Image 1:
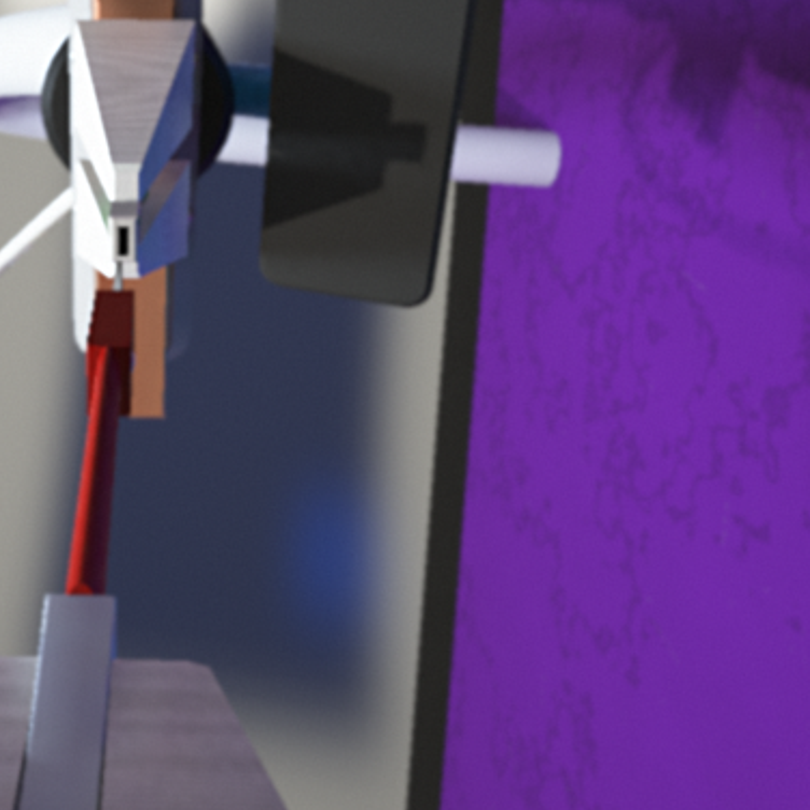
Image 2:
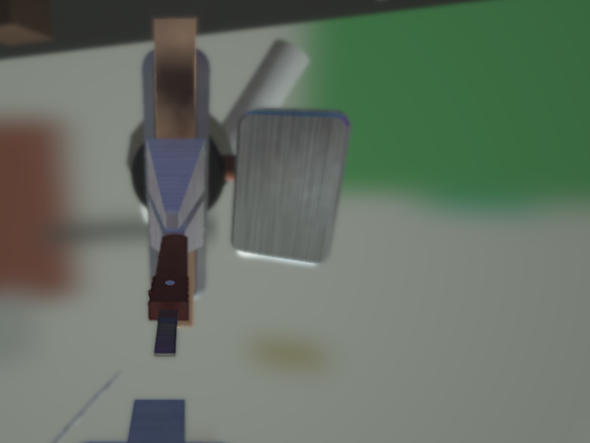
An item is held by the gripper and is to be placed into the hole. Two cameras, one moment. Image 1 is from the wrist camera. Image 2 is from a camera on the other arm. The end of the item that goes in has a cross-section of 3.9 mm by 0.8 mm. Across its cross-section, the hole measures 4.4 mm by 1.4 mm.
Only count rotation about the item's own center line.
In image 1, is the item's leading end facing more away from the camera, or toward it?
Away
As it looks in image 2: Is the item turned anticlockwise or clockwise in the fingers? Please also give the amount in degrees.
0°
